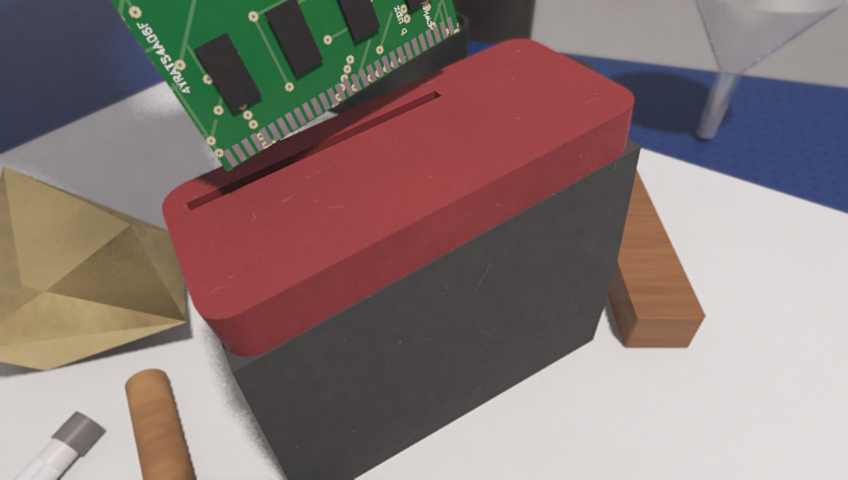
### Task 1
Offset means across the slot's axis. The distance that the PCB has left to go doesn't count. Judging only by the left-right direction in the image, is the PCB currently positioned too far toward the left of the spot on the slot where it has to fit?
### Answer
No
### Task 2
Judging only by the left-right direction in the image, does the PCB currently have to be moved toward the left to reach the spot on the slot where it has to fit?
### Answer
Yes
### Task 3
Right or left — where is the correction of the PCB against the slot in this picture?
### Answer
Left
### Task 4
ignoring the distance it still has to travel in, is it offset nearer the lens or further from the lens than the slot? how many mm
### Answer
further from the lens, 1 mm
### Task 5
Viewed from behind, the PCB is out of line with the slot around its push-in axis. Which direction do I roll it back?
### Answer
Clockwise
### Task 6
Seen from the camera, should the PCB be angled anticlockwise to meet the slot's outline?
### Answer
No
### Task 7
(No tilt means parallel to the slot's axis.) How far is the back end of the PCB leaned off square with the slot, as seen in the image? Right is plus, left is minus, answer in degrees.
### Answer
-7°
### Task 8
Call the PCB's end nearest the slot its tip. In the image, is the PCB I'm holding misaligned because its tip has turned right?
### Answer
Yes
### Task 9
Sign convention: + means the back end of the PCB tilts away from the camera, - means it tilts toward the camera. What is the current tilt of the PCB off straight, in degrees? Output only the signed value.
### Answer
+7
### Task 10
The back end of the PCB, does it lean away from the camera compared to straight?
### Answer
Yes
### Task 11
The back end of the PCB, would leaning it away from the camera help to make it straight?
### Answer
No
